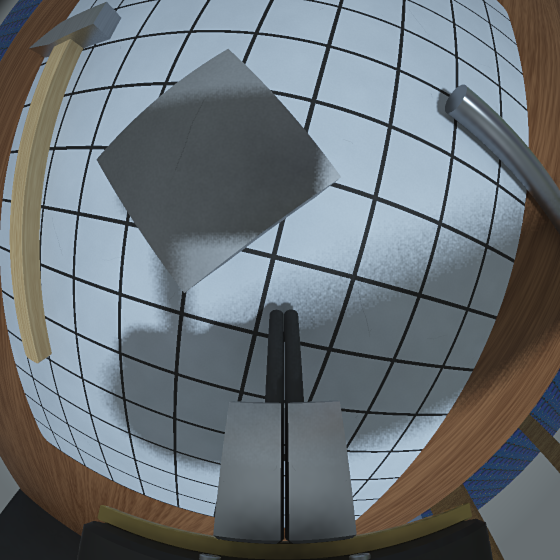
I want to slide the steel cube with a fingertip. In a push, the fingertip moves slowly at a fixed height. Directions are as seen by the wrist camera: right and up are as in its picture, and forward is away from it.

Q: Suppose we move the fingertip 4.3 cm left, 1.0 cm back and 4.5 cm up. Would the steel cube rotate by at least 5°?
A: Yes.

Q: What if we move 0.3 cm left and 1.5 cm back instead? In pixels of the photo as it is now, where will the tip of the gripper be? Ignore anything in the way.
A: (278, 325)

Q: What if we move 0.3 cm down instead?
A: (283, 326)
